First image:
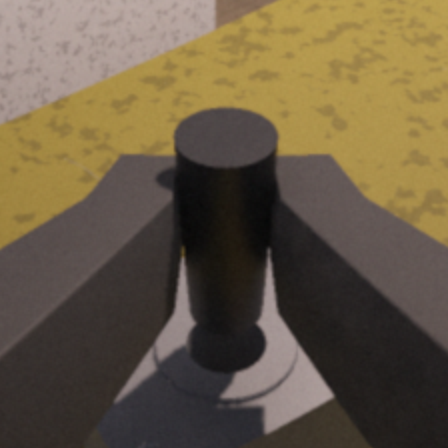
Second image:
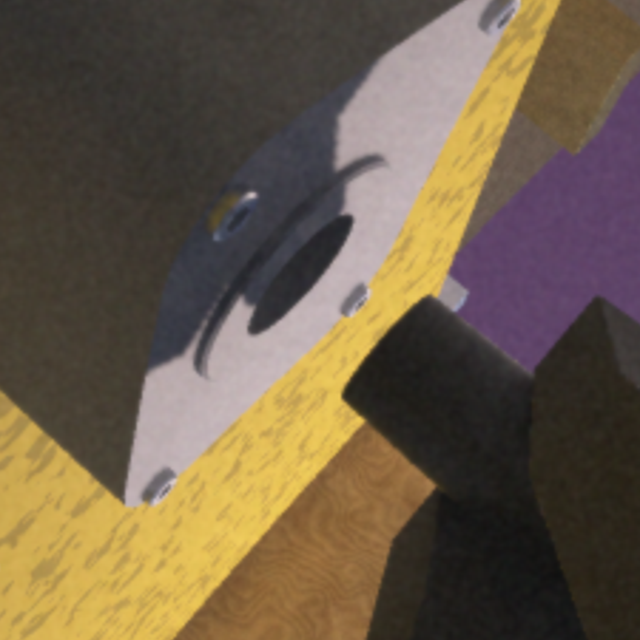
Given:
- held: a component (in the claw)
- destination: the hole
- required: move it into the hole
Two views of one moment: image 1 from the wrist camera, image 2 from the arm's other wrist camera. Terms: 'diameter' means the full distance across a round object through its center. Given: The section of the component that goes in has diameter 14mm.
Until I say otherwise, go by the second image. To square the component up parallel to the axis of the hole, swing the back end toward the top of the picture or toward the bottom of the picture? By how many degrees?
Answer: 0 degrees
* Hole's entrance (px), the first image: [226, 342]
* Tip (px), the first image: [226, 307]
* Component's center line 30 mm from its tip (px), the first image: [225, 178]
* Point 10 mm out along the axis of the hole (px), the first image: [226, 309]
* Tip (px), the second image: [386, 346]
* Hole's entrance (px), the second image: [301, 275]
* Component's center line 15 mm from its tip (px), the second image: [510, 451]
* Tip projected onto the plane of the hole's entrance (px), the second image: [301, 274]
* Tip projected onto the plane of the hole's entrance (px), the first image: [226, 342]
